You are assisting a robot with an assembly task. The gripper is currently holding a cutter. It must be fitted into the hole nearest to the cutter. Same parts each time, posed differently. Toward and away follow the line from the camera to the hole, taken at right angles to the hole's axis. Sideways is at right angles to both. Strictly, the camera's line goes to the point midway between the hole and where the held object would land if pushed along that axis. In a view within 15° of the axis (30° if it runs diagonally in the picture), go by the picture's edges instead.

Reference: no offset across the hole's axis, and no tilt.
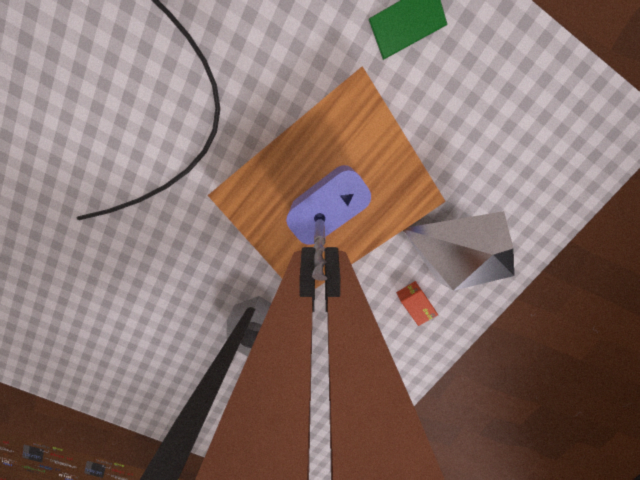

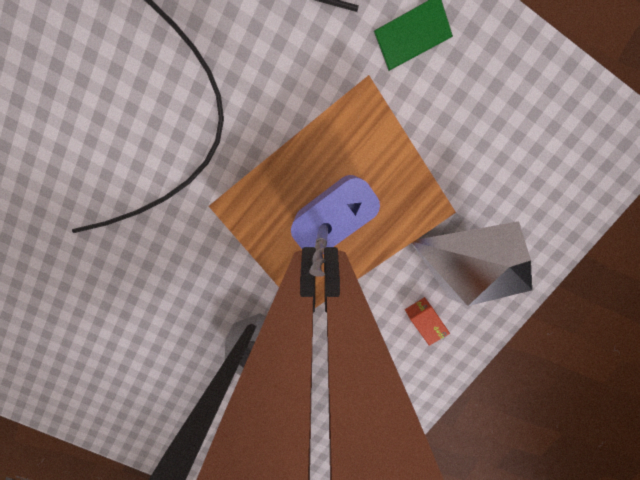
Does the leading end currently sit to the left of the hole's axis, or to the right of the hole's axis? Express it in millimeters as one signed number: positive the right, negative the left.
-1
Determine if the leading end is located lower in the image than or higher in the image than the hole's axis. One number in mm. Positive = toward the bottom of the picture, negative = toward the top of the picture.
0
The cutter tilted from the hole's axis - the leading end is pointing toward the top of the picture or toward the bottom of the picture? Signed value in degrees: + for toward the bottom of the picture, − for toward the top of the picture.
0
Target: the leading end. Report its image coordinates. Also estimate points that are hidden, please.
(323, 229)
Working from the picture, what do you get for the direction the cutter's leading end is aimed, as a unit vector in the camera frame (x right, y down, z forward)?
[0.05, -0.27, 0.96]

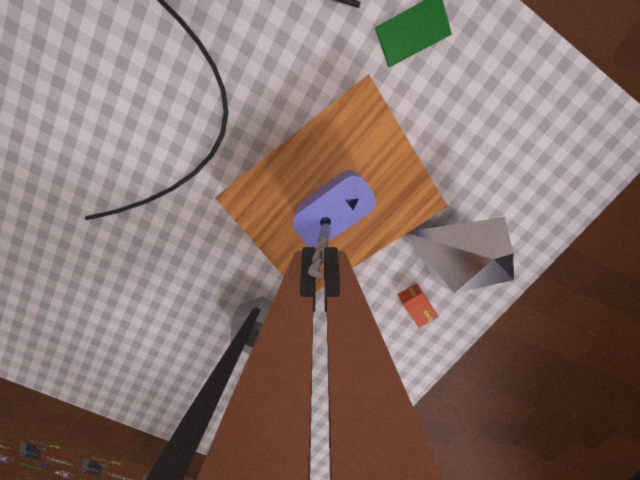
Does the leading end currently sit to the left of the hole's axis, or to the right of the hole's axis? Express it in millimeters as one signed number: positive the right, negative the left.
0
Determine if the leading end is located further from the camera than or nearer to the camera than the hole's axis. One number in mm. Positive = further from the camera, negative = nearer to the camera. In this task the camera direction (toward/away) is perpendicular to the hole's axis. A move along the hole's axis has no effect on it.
-1
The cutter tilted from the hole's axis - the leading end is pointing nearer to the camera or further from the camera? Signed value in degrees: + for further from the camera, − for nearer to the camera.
4
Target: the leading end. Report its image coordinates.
(325, 228)
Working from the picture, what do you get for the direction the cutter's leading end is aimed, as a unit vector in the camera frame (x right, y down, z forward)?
[0.08, -0.28, 0.96]

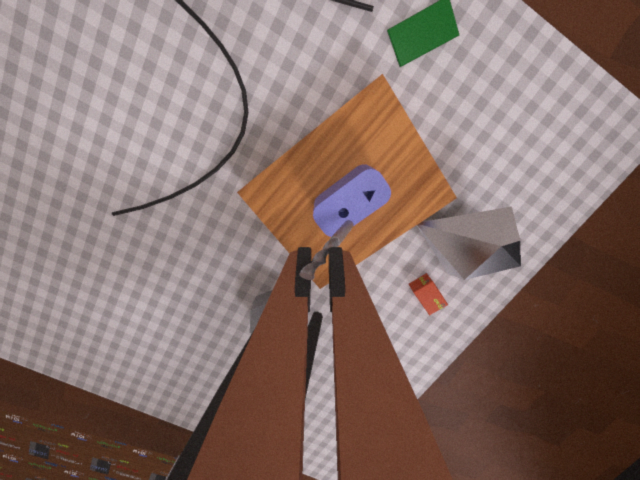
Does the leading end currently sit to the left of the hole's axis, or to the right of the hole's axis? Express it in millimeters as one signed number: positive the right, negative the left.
1
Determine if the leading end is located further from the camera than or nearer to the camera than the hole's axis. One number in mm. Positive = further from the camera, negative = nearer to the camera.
-1
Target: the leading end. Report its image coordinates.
(348, 224)
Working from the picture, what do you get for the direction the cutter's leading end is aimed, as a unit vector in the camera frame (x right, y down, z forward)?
[0.32, -0.33, 0.89]

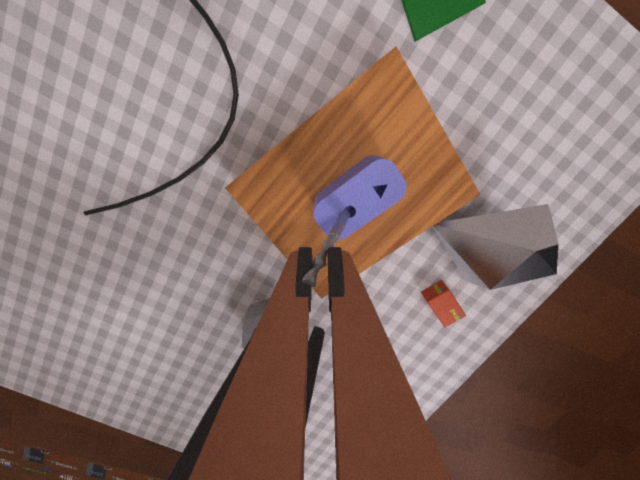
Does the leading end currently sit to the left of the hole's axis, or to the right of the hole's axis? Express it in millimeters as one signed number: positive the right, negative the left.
-2
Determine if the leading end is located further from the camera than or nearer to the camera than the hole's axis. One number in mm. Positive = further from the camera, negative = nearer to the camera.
0
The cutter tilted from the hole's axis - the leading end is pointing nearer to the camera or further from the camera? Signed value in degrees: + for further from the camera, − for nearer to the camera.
-2
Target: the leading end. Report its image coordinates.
(345, 214)
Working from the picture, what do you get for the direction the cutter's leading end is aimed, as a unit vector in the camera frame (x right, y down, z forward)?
[0.28, -0.46, 0.85]

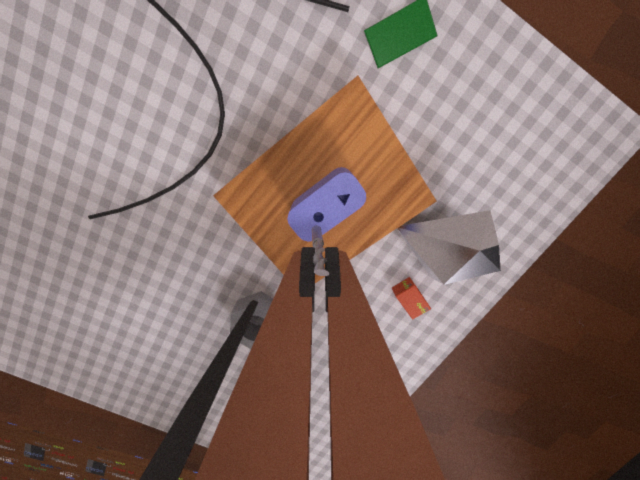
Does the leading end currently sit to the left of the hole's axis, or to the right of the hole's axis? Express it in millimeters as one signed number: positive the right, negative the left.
-1
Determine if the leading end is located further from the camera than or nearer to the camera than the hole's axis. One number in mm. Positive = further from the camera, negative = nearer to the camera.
1
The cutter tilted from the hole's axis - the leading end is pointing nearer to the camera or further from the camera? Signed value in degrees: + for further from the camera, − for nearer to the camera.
5
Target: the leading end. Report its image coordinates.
(316, 229)
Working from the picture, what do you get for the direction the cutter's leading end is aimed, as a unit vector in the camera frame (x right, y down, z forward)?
[-0.04, -0.27, 0.96]

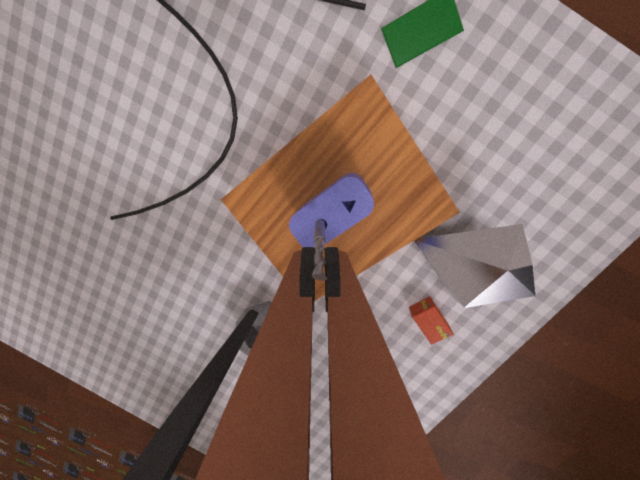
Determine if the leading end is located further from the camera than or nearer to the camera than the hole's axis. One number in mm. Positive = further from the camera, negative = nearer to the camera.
-2
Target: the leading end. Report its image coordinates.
(319, 223)
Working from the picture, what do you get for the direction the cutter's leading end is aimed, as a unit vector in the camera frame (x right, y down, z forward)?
[0.00, -0.34, 0.94]
